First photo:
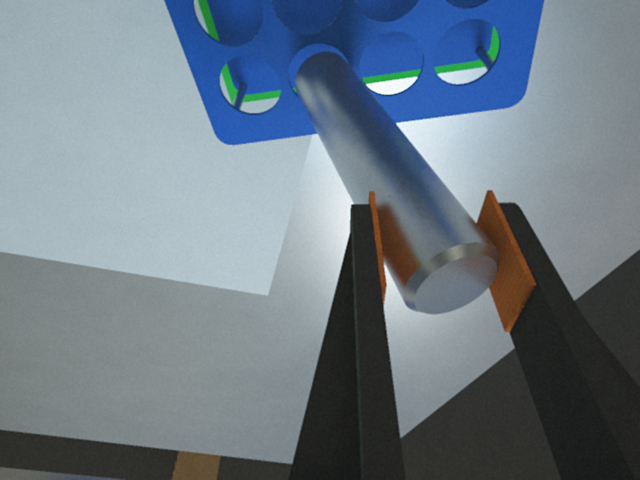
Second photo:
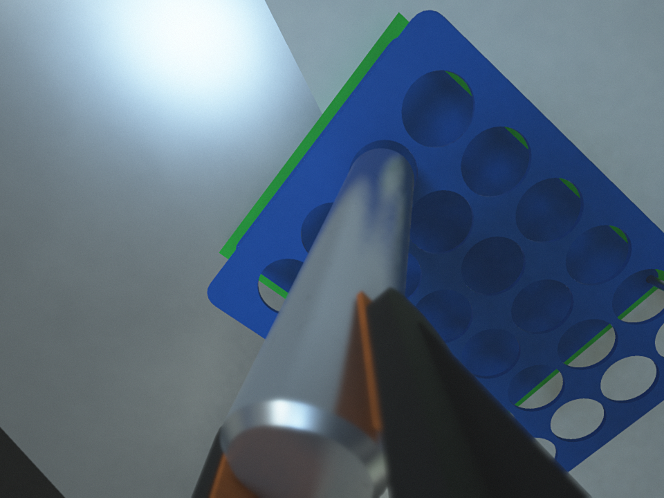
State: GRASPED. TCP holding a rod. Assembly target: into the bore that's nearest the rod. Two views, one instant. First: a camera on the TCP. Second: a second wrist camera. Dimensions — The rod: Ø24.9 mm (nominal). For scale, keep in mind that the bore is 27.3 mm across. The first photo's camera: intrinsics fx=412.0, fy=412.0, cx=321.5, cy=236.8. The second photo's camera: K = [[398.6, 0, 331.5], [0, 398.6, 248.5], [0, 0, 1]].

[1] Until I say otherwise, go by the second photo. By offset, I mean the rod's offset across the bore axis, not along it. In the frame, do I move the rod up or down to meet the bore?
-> up
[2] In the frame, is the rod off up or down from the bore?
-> down
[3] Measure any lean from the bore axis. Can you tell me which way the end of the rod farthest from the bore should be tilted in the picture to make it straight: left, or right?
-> Right
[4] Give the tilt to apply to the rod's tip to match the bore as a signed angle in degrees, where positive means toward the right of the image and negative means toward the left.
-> -12°
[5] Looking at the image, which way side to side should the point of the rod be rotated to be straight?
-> Left
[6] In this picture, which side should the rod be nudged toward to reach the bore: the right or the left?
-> It should be nudged toward the right.
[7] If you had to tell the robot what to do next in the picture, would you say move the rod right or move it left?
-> I'd say move it right.
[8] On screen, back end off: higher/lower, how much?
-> Lower, 11°
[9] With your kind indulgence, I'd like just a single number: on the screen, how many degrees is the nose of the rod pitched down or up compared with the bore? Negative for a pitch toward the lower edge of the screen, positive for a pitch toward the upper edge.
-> +11°
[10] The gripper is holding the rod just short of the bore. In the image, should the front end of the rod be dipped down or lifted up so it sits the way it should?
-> down
